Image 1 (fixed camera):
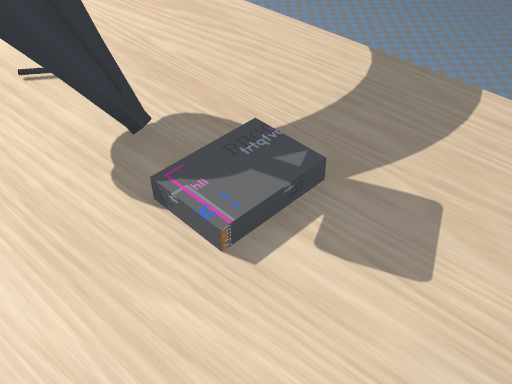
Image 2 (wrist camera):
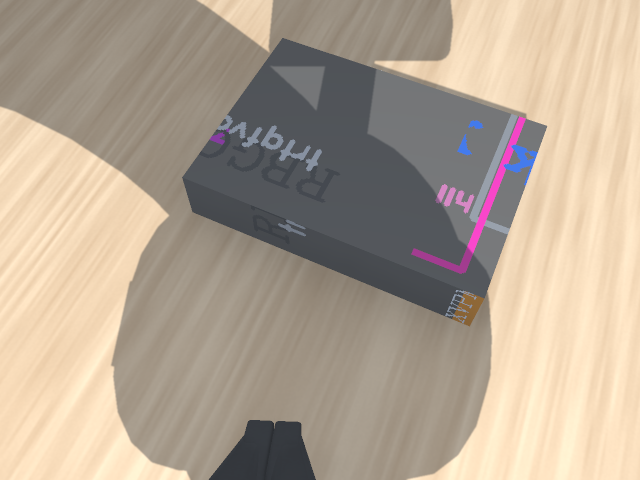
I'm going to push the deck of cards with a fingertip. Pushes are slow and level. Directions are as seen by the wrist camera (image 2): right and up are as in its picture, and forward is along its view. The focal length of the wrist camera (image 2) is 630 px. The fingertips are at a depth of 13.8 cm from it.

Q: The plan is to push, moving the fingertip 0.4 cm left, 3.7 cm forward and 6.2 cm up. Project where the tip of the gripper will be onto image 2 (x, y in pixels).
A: (269, 180)

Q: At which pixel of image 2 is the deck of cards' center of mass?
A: (368, 169)

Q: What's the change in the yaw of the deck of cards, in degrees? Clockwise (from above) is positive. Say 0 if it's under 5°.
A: 20

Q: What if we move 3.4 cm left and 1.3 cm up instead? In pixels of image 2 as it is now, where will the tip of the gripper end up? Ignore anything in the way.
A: (120, 386)

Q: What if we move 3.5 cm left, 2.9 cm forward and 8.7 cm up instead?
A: (151, 82)

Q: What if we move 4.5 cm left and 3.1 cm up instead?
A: (68, 304)
